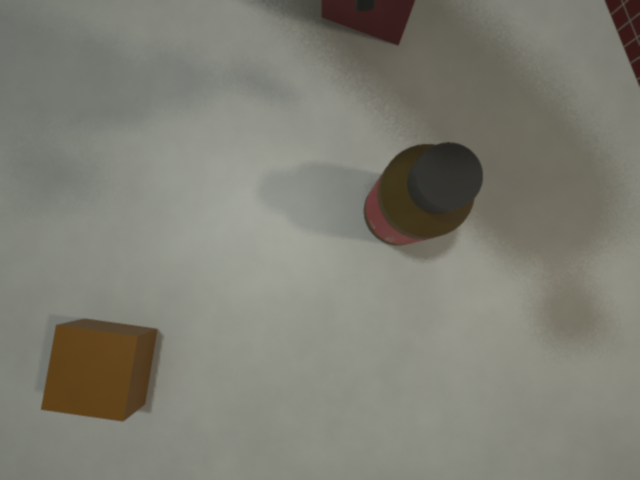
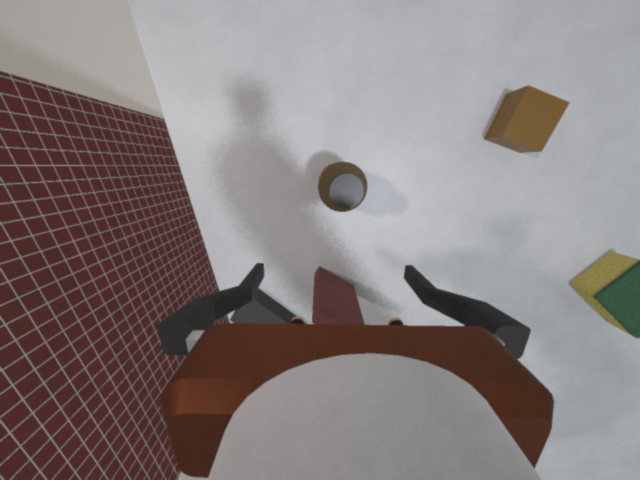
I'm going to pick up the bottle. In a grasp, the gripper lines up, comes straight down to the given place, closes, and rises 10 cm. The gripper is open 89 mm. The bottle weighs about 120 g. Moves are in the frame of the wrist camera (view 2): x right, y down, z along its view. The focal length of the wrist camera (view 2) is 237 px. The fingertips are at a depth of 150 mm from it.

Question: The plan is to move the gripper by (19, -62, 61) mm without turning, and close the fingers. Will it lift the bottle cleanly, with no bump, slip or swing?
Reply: Yes
